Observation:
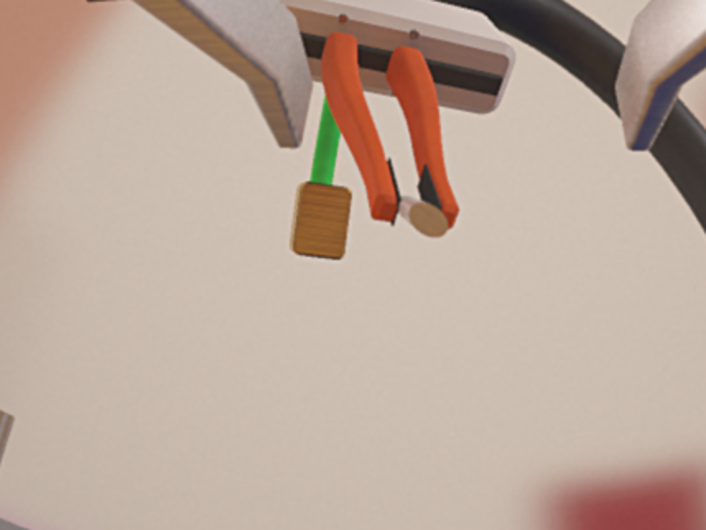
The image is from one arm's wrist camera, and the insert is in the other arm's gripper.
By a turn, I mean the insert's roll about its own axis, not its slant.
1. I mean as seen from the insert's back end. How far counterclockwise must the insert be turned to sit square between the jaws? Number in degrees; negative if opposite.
-27
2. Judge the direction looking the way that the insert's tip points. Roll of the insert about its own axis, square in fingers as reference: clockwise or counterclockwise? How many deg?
Counterclockwise, 27 degrees
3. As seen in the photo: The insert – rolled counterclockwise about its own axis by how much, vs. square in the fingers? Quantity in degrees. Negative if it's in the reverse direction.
-27
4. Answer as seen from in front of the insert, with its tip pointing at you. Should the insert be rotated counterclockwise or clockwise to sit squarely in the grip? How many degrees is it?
Counterclockwise, 27 degrees
